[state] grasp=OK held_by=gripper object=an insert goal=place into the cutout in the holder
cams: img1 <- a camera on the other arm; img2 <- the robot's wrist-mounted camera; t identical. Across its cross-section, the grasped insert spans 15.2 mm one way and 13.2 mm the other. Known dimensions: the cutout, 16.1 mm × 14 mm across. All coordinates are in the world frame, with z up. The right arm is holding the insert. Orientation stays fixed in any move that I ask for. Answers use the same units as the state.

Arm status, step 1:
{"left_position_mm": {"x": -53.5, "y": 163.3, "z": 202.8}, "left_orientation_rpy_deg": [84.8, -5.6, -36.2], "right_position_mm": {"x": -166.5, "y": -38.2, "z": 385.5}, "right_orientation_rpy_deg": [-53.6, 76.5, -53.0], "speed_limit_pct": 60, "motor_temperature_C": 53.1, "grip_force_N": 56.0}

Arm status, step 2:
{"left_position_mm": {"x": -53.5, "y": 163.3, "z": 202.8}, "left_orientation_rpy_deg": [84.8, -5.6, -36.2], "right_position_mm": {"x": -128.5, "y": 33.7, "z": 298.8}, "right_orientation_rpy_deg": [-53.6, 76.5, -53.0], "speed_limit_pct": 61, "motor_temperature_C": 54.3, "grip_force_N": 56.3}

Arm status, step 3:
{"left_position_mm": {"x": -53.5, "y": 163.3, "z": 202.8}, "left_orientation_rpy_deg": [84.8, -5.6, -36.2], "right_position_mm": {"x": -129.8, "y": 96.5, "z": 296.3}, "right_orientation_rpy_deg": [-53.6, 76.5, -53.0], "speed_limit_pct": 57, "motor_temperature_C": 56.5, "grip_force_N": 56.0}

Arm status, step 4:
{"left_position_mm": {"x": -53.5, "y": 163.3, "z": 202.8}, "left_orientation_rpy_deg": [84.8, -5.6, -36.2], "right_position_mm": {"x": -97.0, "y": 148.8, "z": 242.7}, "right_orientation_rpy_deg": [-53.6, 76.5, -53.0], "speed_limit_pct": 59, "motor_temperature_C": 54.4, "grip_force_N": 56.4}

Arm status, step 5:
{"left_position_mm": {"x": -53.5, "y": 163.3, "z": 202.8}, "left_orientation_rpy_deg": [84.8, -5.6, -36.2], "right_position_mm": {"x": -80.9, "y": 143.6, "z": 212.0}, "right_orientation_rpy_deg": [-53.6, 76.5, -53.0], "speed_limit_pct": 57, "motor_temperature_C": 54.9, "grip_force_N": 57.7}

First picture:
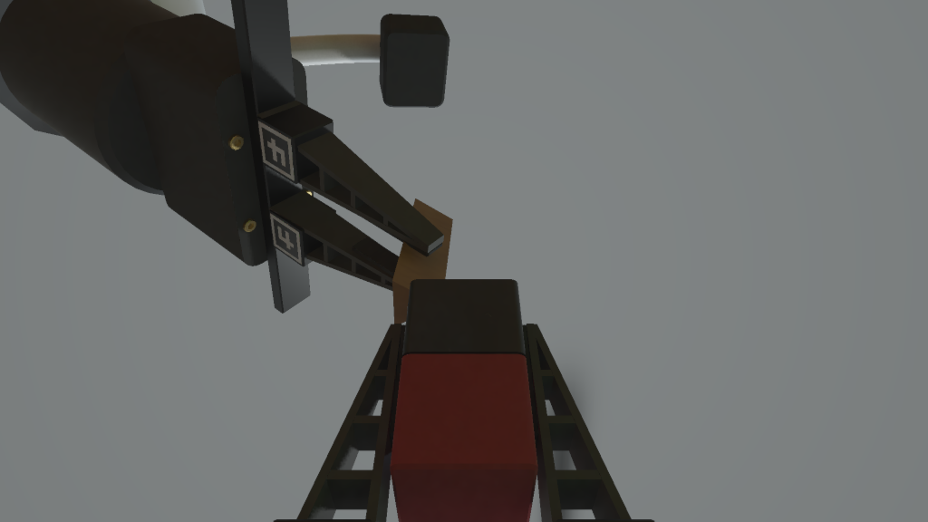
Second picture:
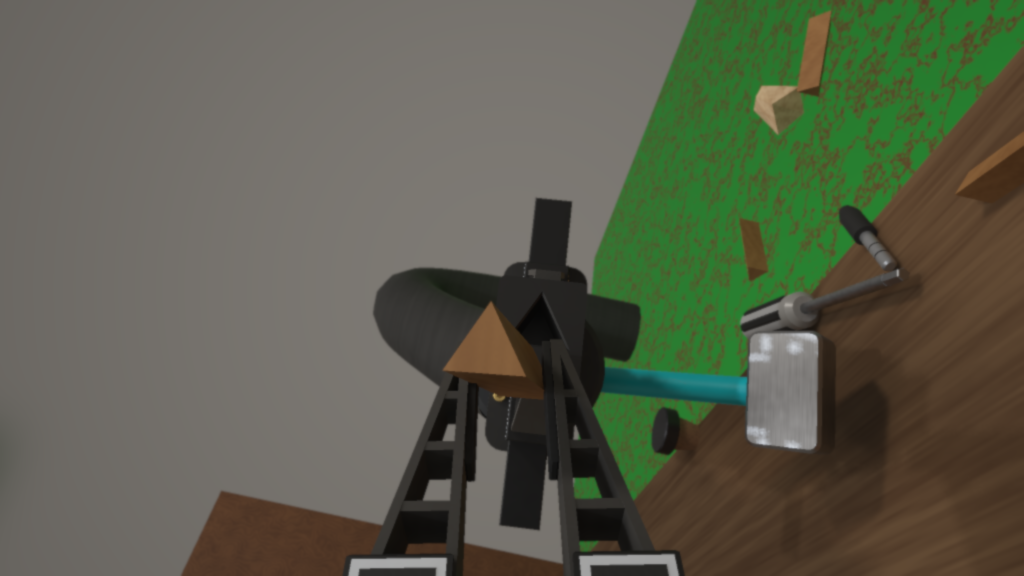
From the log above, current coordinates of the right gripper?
{"x": -80.9, "y": 143.6, "z": 212.0}
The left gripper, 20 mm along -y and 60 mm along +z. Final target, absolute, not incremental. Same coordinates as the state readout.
{"x": -53.5, "y": 143.3, "z": 262.8}
